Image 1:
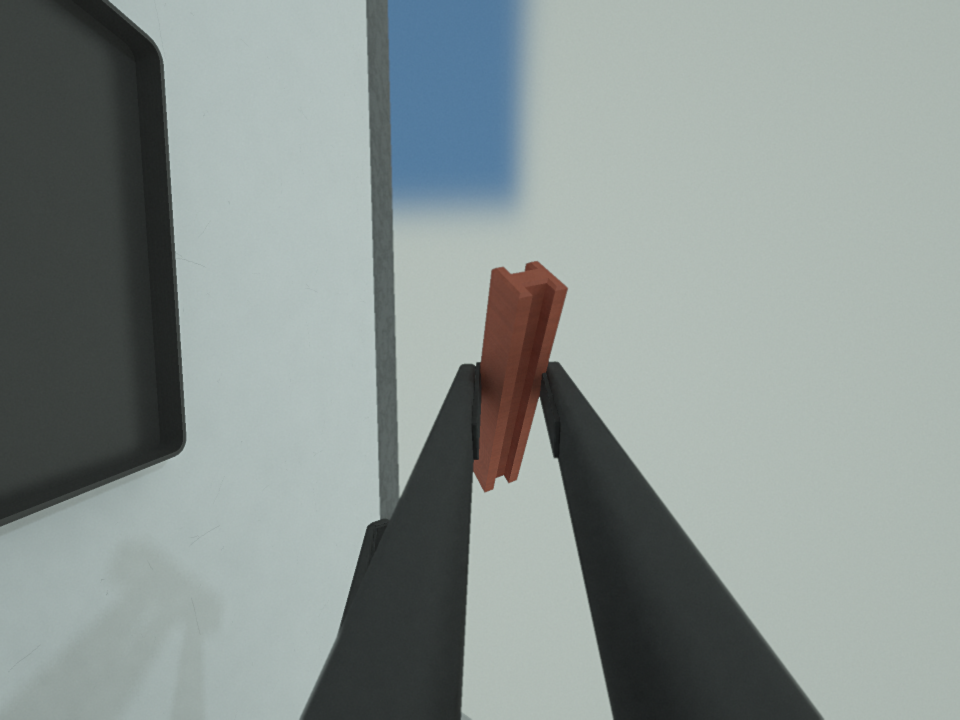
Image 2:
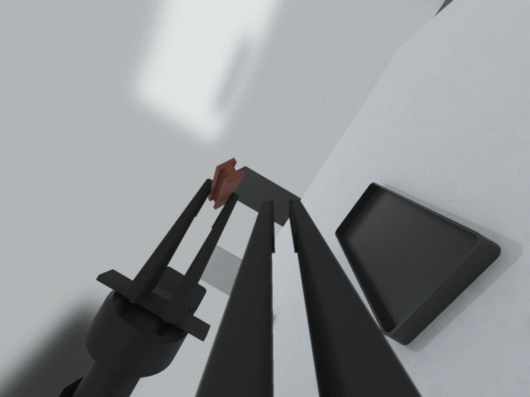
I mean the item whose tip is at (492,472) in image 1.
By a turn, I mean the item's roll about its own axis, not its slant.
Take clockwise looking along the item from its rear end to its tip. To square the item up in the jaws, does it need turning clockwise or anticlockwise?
clockwise

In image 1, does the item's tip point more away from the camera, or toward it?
away
